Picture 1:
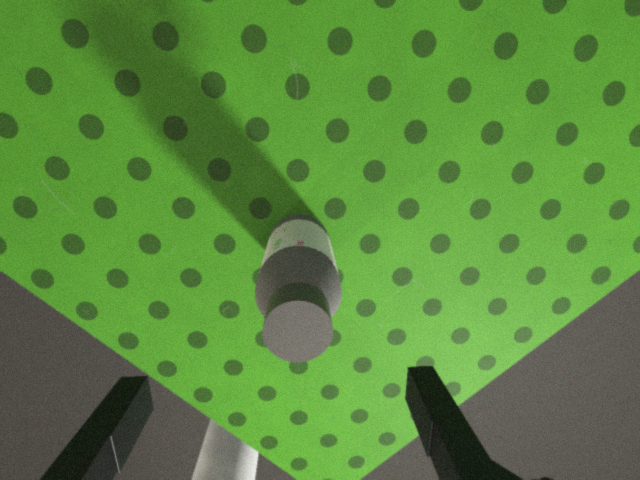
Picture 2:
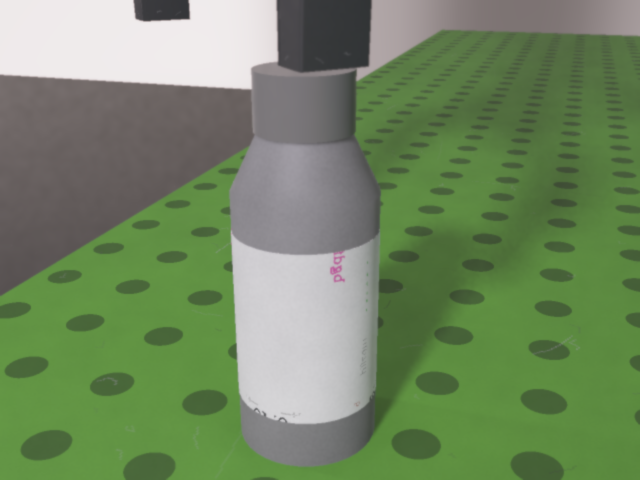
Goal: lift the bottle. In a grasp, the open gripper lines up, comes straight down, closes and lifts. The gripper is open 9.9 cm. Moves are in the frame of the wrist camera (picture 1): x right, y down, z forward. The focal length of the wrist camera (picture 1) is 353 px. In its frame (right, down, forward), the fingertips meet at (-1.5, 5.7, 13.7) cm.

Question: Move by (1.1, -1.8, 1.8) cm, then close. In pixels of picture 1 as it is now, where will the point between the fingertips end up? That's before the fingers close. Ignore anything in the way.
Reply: (311, 328)

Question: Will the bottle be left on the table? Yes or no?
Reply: No
